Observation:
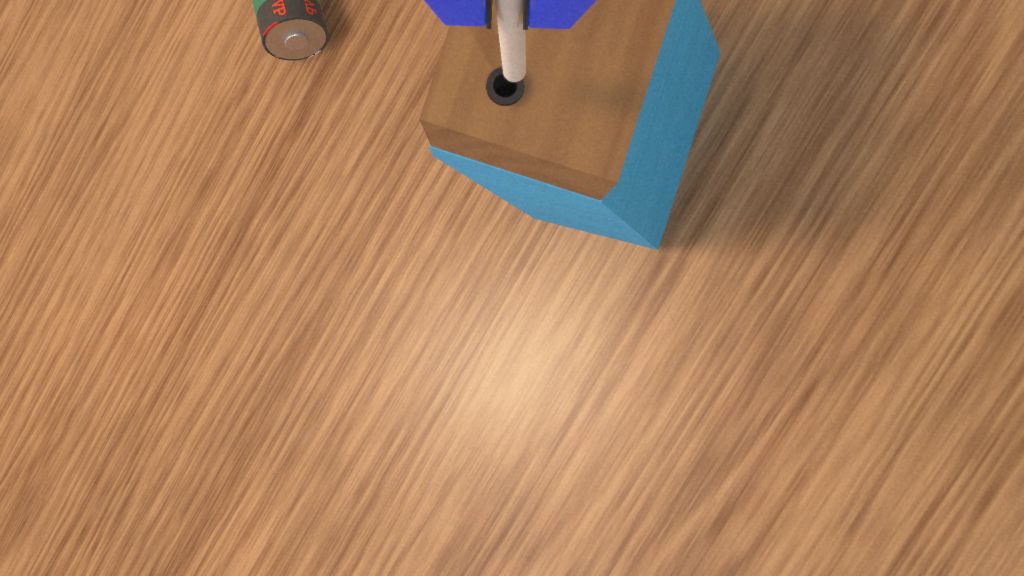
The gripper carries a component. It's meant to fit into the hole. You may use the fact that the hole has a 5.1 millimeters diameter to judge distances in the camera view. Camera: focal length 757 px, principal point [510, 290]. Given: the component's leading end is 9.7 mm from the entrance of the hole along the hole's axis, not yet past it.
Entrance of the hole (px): [505, 85]
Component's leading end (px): [514, 70]
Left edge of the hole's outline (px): [493, 84]
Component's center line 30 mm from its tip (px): [510, 6]
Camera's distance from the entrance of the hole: 16.3 cm
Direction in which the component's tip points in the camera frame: [0.03, 0.04, 1.00]
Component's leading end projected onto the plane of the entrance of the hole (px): [513, 85]
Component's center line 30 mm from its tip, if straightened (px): [518, 10]
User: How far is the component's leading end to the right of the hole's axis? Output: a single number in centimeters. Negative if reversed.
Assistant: 0.17
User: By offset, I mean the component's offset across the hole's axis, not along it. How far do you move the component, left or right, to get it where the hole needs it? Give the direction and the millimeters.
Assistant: 1.7 mm left
